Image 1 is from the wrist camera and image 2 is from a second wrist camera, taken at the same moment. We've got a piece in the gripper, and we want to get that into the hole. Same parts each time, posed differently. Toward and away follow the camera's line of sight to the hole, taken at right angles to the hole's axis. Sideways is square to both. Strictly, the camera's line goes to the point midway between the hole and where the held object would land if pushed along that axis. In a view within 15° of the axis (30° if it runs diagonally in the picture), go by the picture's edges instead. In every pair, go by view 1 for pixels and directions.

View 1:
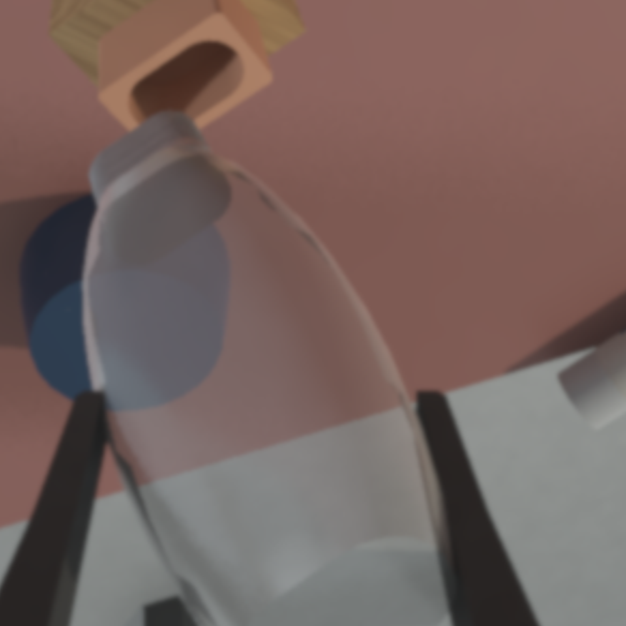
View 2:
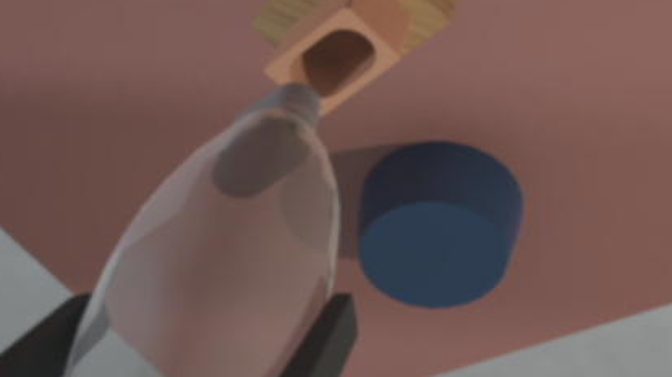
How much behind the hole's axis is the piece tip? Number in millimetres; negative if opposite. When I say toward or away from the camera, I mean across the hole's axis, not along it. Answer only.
+1

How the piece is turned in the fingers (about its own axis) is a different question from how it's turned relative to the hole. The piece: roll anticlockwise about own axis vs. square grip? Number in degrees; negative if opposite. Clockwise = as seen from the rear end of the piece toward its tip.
+31

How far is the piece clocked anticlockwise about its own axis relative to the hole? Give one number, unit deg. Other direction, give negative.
-5

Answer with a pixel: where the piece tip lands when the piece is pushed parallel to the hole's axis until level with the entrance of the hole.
[140, 99]

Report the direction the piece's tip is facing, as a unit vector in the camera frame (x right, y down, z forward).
[-0.28, -0.42, 0.86]

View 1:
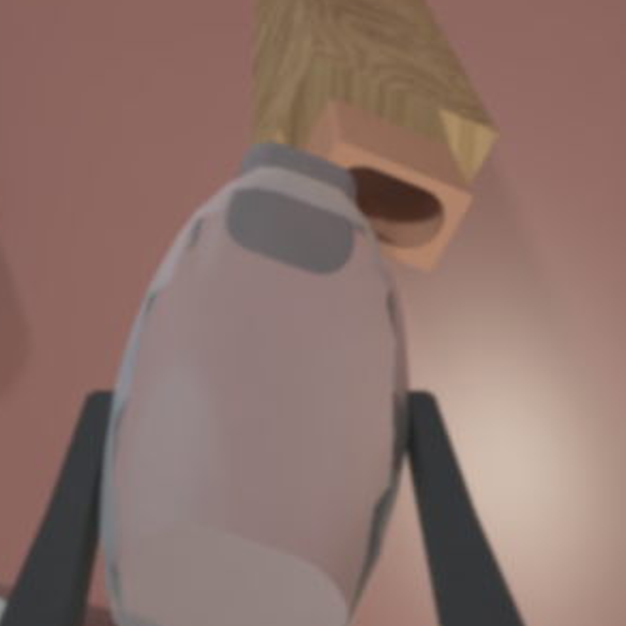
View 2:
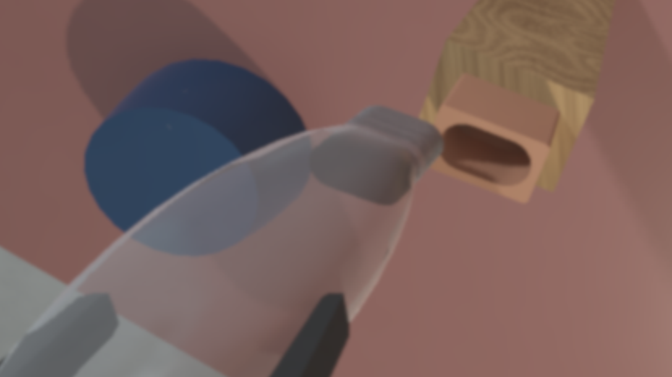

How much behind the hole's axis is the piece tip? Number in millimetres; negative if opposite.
-9

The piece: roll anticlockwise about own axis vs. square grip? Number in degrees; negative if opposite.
-20

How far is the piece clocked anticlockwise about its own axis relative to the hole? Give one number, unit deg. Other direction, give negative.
+4

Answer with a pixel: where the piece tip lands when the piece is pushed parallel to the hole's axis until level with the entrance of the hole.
[297, 158]

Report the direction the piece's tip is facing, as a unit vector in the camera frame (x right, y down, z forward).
[0.10, -0.36, 0.93]

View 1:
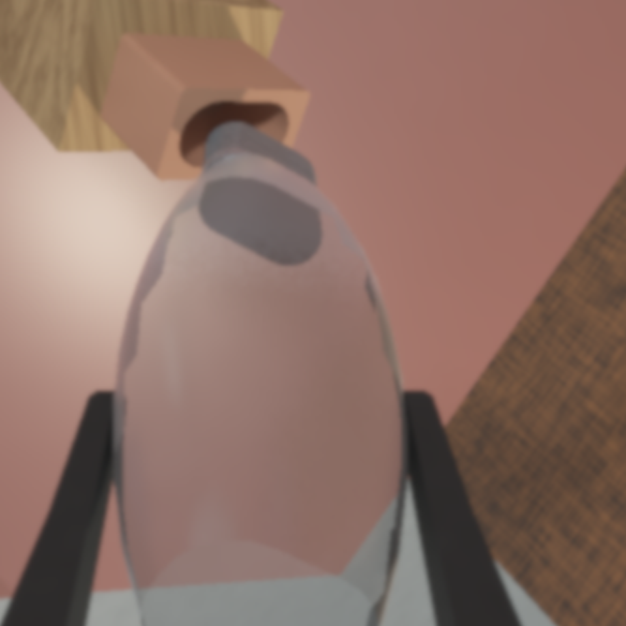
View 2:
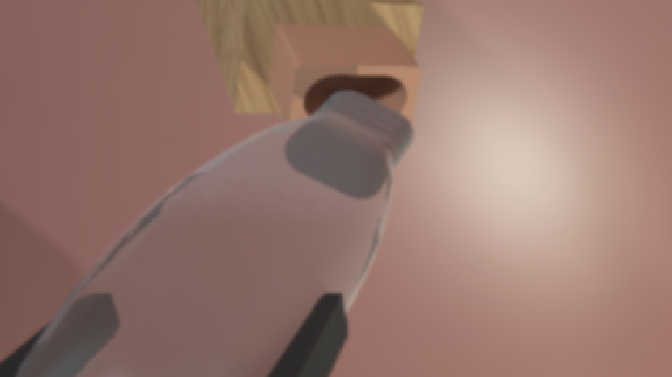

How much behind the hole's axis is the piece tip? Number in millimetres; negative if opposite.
+2

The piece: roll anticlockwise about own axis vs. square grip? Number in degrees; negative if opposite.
-31

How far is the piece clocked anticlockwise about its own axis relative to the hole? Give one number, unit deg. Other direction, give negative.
-14

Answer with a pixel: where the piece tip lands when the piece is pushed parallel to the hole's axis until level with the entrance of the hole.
[241, 143]

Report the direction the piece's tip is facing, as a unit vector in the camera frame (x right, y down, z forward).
[0.00, -0.40, 0.92]

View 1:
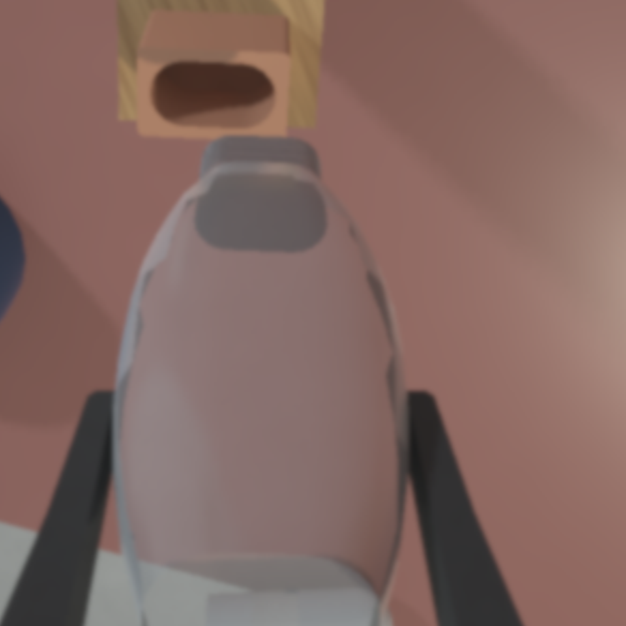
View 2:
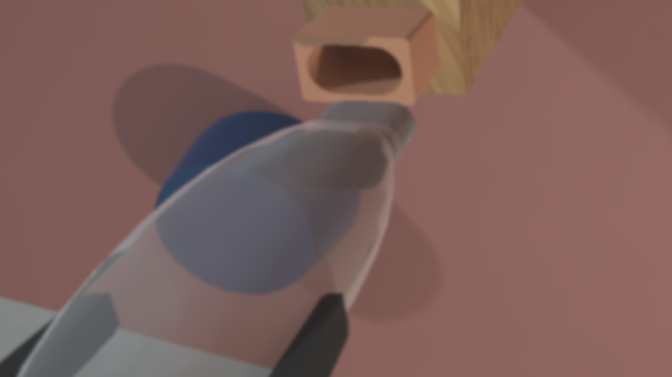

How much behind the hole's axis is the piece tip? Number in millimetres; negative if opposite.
+3

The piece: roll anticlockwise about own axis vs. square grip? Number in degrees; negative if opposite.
-3

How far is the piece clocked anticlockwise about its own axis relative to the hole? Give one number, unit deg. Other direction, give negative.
0

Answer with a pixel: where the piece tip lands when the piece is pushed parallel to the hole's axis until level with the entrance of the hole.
[262, 123]

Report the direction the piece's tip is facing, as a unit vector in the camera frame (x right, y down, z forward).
[0.00, -0.40, 0.92]

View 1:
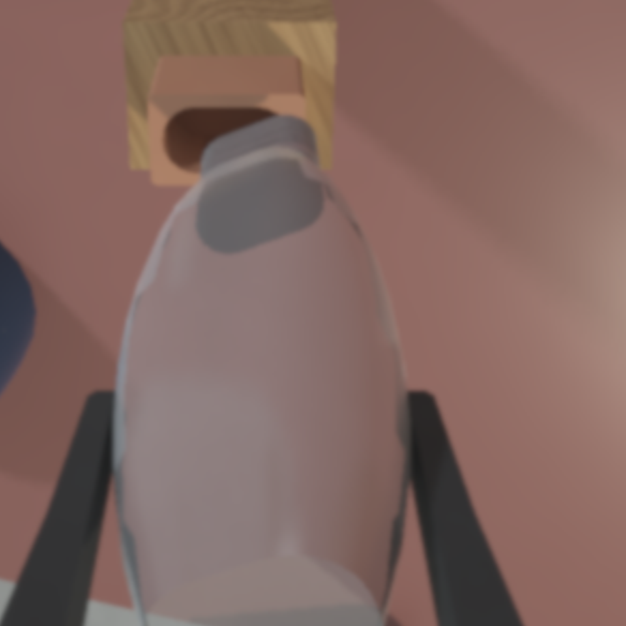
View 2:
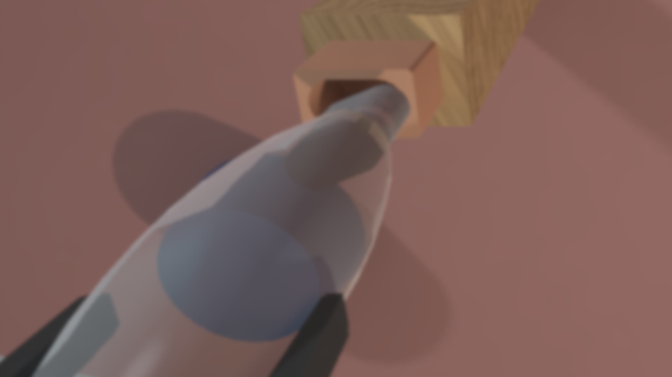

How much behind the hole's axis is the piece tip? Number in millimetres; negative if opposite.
-1

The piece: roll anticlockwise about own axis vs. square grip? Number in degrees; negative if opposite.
+23

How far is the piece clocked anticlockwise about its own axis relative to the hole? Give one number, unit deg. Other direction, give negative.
+23

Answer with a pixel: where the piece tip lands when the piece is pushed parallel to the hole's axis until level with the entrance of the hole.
[259, 132]

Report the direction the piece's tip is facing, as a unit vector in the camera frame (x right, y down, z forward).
[0.00, -0.43, 0.90]
